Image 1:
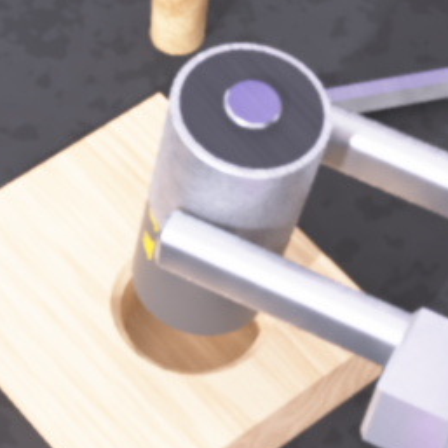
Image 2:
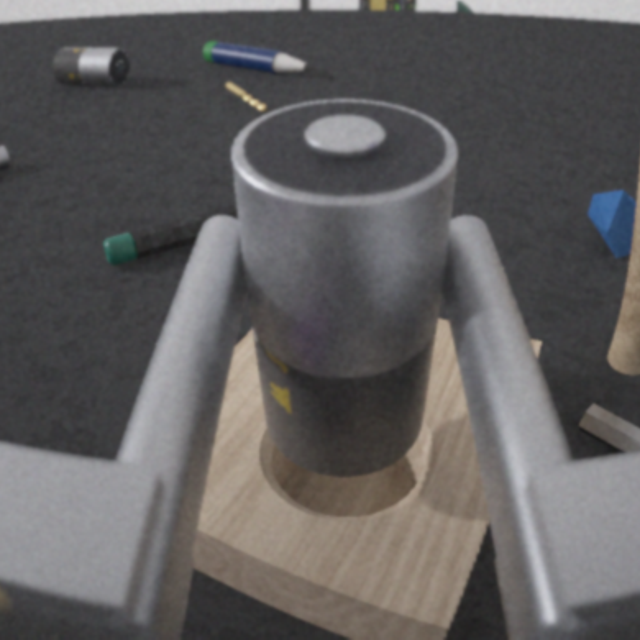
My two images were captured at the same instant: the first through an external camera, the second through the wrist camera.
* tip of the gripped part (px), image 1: (200, 275)
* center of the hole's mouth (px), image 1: (192, 304)
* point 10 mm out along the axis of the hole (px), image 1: (196, 274)
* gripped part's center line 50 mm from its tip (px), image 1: (252, 107)
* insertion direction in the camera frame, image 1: [-0.02, 0.50, 0.87]
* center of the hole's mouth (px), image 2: (347, 449)
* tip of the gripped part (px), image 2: (344, 412)
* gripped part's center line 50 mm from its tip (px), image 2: (344, 141)
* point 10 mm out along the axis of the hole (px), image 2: (347, 412)
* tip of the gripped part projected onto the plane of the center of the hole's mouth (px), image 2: (344, 453)
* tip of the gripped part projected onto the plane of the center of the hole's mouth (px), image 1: (196, 308)
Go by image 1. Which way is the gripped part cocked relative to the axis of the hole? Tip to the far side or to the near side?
far side
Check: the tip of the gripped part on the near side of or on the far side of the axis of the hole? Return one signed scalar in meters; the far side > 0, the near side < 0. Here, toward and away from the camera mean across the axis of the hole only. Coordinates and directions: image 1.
-0.001
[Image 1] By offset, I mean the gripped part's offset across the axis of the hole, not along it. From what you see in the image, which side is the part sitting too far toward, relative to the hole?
The right
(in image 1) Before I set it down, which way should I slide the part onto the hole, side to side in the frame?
Left
